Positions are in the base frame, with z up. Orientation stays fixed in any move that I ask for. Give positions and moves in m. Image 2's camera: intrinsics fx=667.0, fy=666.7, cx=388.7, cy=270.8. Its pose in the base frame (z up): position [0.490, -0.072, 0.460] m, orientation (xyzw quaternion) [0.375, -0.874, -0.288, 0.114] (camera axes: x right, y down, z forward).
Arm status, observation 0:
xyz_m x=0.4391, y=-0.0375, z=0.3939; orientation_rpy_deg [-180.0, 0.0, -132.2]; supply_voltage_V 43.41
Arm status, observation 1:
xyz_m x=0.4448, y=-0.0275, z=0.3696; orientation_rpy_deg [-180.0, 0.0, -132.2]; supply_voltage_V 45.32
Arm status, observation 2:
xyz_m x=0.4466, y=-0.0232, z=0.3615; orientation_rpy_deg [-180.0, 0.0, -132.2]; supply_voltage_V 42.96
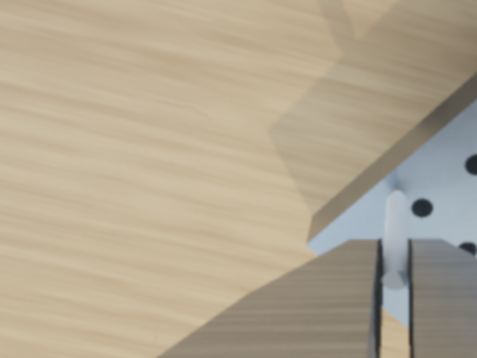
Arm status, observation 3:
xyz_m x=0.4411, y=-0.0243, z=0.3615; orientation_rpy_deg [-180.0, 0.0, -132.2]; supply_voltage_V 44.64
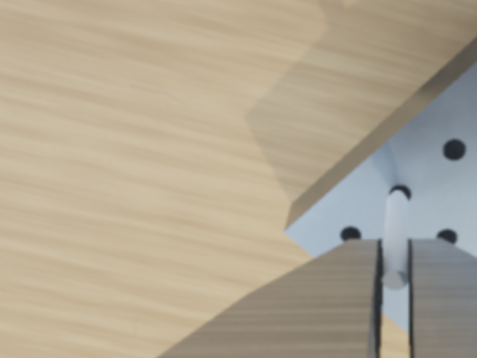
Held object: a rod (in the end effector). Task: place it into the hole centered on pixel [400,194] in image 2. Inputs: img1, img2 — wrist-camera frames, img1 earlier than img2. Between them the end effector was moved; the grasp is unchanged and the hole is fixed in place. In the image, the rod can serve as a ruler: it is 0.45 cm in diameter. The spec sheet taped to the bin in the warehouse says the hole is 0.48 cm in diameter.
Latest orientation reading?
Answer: [-180.0, 0.0, -132.2]
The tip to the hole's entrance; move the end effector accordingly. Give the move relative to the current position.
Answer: x=-0.0007, y=-0.0001, z=-0.0014
